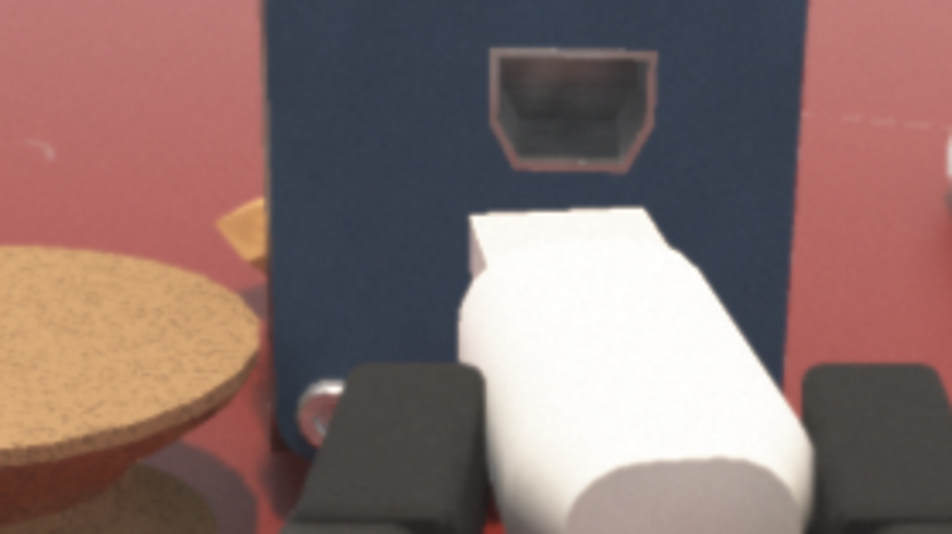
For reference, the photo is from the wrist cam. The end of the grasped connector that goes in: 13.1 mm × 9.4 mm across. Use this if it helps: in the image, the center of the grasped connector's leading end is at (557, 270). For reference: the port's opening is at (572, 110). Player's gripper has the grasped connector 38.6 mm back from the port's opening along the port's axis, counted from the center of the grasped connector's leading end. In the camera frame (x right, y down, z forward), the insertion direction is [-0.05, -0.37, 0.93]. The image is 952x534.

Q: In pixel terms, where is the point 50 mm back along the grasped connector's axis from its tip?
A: (671, 521)
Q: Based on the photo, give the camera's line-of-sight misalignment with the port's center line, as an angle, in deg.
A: 15 deg
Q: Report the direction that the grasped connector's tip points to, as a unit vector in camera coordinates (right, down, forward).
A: [-0.16, -0.33, 0.93]
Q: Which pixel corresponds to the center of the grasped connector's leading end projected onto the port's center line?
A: (584, 239)
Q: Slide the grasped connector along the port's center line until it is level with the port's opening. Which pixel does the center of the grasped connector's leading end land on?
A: (549, 137)
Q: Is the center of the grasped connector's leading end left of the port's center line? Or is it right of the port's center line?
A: left
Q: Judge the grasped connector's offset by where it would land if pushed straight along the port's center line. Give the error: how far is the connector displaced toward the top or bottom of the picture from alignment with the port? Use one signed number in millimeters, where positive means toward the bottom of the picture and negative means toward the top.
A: +2.5 mm
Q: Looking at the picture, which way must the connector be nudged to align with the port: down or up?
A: Up
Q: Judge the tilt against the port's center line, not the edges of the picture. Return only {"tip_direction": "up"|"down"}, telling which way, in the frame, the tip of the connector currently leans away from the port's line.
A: {"tip_direction": "down"}
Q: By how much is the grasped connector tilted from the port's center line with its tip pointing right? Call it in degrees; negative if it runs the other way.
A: -6
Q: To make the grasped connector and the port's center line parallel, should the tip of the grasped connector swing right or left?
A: right
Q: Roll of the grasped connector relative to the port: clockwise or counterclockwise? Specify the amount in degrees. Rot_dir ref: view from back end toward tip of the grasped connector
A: counterclockwise, 2 deg
